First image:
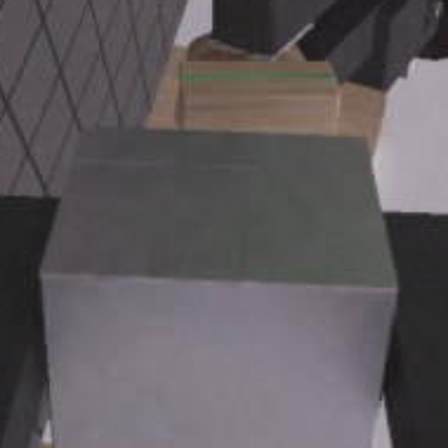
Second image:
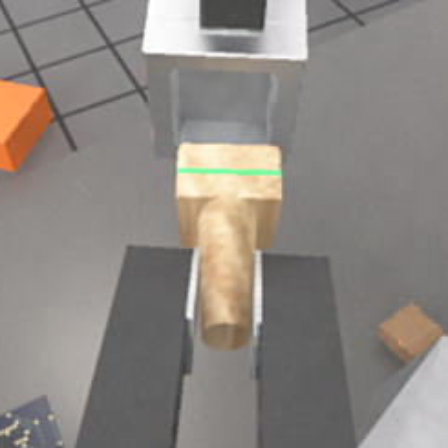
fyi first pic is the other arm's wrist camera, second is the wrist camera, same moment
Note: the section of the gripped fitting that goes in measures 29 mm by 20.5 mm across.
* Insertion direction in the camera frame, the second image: [0.06, -0.83, 0.56]
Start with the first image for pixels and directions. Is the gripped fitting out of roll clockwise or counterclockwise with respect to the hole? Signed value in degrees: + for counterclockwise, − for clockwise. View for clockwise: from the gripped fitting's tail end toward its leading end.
0.0
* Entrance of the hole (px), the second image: x=222, y=114
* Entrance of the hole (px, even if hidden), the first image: x=220, y=221
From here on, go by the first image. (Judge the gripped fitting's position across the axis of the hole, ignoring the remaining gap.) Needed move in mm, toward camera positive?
-1.8 mm
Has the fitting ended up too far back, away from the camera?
No
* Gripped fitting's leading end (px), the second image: x=228, y=174
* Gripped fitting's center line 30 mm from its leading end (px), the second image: x=225, y=311
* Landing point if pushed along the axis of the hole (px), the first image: x=260, y=212
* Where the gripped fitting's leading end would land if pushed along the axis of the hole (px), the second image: x=231, y=98
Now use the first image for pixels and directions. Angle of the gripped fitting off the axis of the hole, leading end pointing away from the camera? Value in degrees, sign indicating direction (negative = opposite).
1.8
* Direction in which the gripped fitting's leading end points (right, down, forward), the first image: [0.06, 0.47, -0.88]
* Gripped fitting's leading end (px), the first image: x=259, y=141
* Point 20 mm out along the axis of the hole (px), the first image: x=223, y=151
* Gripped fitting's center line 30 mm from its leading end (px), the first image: x=244, y=59
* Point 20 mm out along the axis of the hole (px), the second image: x=218, y=185
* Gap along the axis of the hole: 20.7 mm
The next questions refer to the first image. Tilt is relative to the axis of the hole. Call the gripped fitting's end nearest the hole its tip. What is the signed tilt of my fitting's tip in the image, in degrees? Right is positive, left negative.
5.2°
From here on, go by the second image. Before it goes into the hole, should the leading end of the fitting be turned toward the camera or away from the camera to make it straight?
away
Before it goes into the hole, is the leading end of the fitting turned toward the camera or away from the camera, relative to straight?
toward
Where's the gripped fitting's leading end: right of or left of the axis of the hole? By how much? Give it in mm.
Right, 1.9 mm
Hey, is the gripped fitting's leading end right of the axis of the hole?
Yes
